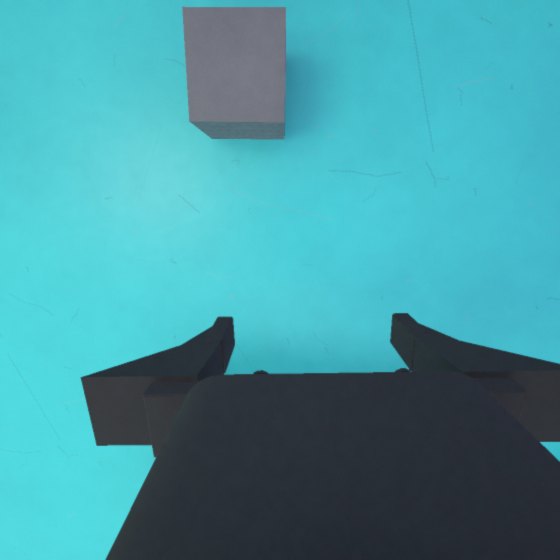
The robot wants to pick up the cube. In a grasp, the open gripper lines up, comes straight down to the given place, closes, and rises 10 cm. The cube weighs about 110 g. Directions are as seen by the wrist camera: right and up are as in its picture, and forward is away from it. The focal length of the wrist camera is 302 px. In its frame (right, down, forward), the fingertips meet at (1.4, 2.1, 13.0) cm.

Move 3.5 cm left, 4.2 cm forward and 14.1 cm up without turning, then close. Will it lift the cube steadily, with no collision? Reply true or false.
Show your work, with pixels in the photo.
Open fingertips: (184, 71) and (302, 66)
Their height above the table: 2.6 cm
Way in: clear.
The fingers overlap it by 2.4 cm from their tips.
Width at the pads: 4.9 cm
Once gripped, the pads press on it head-on.
Weight: about 110 g
Center of mass: (242, 84), 0.7 cm horizontally from the middle of where it's gripped
The pads can hold that.
Answer: true
